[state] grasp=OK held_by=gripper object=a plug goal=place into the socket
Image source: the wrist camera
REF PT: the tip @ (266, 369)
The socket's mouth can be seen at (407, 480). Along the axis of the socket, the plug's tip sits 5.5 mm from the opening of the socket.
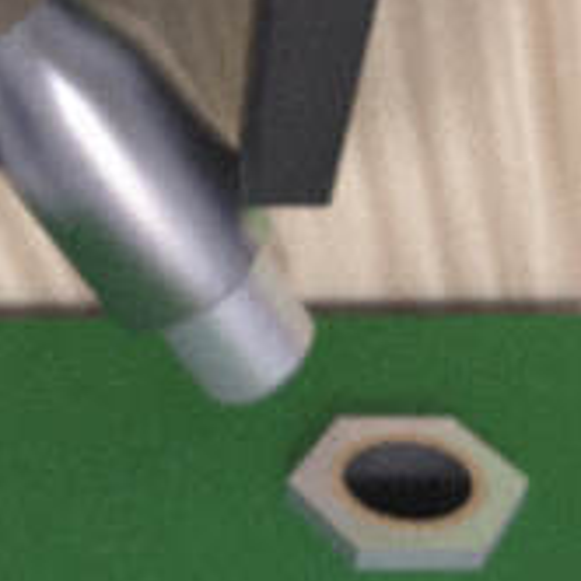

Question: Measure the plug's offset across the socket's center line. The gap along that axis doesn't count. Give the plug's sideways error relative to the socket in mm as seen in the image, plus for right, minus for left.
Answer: -15 mm
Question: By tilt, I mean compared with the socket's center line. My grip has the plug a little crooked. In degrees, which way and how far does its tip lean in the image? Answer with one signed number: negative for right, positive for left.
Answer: -33.2°
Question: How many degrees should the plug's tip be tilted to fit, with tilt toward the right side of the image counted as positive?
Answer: -33.2°
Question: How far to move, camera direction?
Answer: 8 mm toward the camera.
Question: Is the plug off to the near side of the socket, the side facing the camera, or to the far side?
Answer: far
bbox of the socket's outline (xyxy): [341, 440, 474, 522]
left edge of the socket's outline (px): (341, 473)
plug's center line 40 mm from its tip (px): (15, 20)
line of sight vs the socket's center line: 52.3°
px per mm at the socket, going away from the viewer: 6.5
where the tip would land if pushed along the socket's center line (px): (263, 415)
